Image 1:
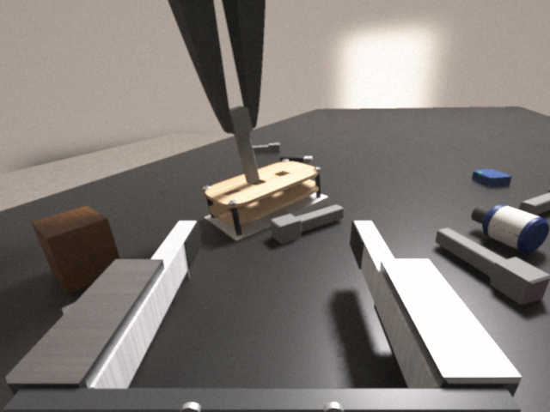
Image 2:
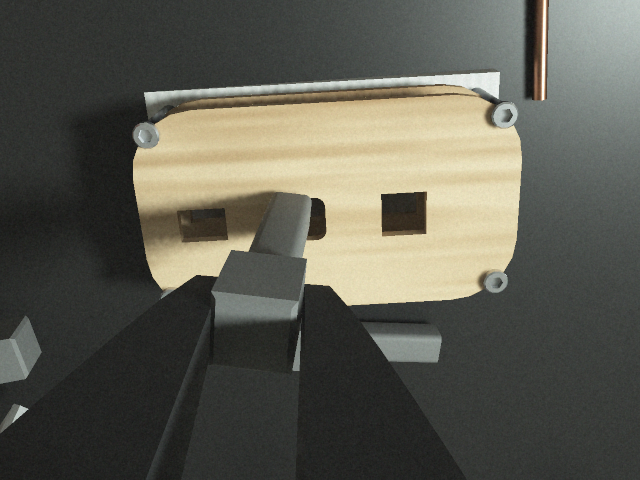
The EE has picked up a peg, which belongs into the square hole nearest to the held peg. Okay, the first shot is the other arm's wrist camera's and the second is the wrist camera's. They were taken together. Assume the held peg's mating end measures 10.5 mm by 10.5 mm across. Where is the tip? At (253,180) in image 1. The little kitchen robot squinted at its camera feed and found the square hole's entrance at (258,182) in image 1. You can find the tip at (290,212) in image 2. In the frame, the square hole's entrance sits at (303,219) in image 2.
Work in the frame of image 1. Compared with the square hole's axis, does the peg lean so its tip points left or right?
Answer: Right
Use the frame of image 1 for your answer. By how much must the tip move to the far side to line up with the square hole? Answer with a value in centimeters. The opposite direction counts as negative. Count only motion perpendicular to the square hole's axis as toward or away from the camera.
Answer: -0.11
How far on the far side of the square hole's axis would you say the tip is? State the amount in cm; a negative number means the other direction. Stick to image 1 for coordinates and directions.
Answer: 0.11
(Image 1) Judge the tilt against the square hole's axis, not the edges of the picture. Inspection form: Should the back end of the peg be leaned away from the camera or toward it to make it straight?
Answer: The back end should be leaned 2° away from the camera.
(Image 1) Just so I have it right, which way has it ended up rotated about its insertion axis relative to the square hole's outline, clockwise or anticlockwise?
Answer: Clockwise
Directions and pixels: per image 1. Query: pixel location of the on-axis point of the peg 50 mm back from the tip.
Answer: (239,124)
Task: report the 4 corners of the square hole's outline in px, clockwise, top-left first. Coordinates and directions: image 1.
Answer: (249,183), (260,179), (267,181), (256,186)
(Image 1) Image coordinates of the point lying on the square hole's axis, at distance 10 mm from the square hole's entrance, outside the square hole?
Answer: (256,171)
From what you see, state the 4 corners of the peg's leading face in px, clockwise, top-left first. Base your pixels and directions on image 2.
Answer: (271,190), (312,195), (308,233), (269,228)
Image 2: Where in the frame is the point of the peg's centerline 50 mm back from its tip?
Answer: (262,301)
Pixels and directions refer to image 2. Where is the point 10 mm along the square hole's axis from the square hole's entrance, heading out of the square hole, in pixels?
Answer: (302,233)
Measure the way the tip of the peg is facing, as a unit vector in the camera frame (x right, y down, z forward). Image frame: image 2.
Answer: [0.06, -0.38, 0.92]
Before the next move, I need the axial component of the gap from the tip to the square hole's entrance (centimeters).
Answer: 0.23 cm
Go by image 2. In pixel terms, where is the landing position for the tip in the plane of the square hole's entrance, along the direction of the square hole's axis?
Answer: (290,209)
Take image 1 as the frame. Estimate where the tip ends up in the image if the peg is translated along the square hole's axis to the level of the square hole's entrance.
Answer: (253,182)
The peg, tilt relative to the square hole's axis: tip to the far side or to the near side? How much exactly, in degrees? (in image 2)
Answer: 0 deg
